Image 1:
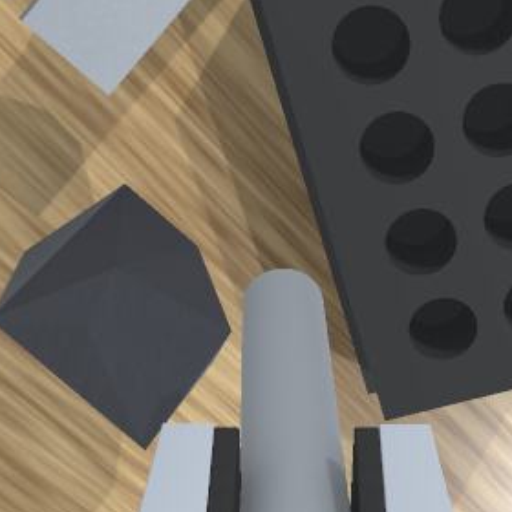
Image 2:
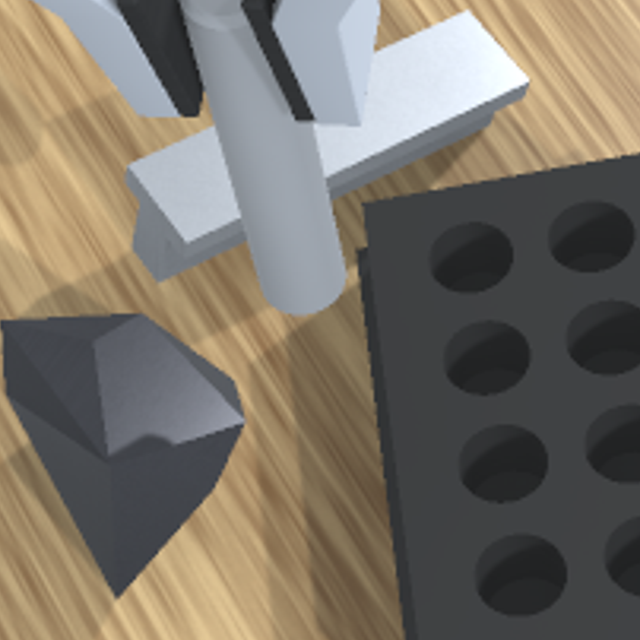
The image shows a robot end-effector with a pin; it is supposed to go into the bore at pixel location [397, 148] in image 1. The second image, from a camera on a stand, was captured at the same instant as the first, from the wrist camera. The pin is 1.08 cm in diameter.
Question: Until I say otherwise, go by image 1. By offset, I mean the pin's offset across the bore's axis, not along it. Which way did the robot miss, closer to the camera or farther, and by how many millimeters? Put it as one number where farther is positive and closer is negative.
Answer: +9 mm
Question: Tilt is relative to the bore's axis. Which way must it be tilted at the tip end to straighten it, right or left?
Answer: right
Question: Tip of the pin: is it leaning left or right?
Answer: Left.
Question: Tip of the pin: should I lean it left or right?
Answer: Right.
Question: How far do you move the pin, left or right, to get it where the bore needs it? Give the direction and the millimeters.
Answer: 19 mm right
